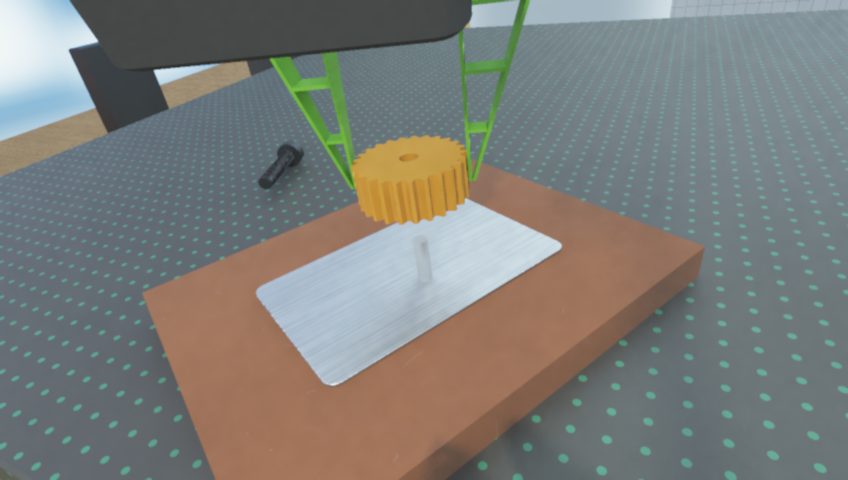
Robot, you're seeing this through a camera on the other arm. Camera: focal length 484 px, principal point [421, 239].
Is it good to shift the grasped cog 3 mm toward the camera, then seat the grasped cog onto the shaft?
Yes. It's already straight, so go ahead.
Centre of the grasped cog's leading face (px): [414, 195]
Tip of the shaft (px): [419, 239]
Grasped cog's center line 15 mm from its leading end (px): [410, 167]
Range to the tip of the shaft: 24.1 cm
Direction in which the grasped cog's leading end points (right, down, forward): [0.13, 0.83, 0.54]
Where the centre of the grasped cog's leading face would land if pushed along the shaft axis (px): [420, 236]
